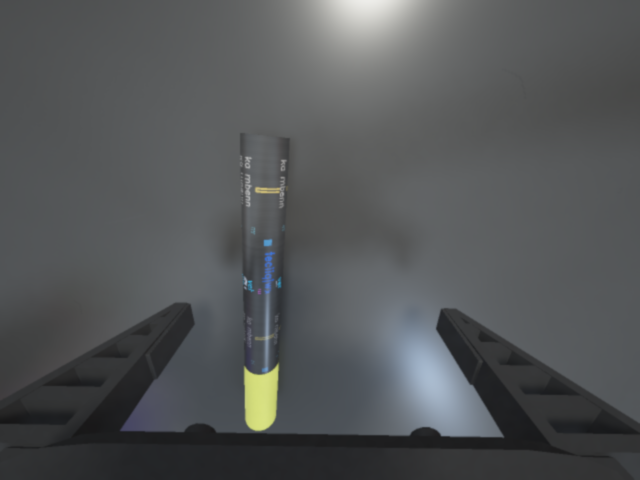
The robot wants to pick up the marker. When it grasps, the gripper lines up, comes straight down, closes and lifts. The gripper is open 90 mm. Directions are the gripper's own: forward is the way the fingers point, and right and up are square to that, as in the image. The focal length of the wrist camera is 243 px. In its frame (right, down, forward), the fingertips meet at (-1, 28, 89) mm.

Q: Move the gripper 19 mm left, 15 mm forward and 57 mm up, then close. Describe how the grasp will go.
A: It's held firmly, and lifts cleanly.

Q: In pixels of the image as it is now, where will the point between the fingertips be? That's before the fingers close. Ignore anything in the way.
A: (263, 147)

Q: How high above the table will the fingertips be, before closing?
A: 8 mm
